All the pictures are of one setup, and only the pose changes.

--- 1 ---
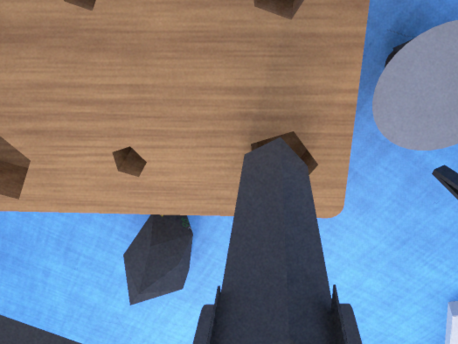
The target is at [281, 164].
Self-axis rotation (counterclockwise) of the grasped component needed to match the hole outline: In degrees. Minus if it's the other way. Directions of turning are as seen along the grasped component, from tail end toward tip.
-7
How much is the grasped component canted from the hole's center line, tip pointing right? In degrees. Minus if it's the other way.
-2
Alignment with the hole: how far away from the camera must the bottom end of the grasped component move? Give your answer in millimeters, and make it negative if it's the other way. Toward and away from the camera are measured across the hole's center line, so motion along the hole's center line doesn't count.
-1.4
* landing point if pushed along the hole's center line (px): [274, 166]
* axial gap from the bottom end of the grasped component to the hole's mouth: 2.6 mm

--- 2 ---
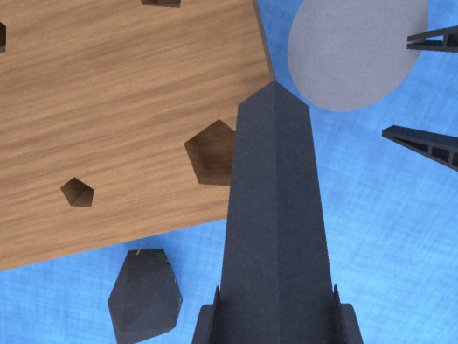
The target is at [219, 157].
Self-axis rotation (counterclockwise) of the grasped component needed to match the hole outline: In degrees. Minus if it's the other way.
-2
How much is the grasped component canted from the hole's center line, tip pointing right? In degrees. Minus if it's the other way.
-4
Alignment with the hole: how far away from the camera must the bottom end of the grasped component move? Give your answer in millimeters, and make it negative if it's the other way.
23.7
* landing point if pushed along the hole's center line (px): [273, 112]
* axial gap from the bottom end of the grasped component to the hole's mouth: 5.2 mm

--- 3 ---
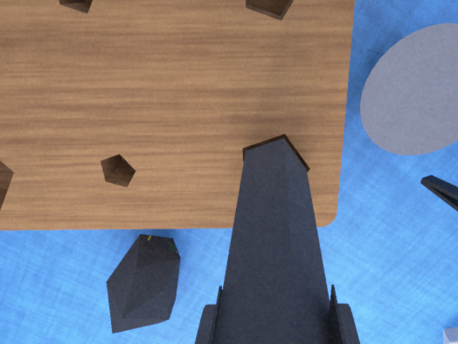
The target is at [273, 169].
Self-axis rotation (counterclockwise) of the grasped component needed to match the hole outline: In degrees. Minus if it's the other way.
0
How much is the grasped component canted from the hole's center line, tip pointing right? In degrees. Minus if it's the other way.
0
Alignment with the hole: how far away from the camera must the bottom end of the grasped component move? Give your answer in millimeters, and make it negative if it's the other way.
0.0
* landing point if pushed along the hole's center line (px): [273, 169]
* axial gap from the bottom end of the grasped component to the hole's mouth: 0.1 mm

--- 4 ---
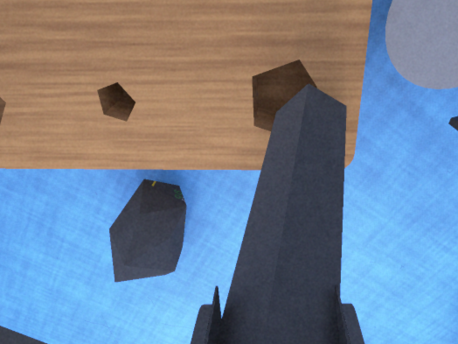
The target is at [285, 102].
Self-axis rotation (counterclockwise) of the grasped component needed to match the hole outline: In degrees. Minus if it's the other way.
-25
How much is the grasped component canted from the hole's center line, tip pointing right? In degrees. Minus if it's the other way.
6
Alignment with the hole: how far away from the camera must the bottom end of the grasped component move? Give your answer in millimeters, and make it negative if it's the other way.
-6.3
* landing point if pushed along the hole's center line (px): [311, 116]
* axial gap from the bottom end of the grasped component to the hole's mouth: 2.7 mm

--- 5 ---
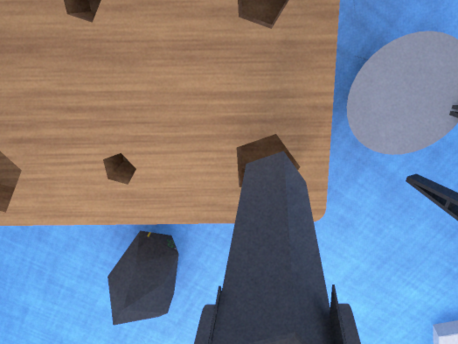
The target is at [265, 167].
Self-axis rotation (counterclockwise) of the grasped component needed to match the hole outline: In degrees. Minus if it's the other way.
0
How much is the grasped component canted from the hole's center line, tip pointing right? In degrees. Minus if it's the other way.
0
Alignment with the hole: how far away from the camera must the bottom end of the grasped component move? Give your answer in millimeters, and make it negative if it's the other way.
-2.3
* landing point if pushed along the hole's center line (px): [273, 172]
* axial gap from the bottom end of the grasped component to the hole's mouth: 11.9 mm
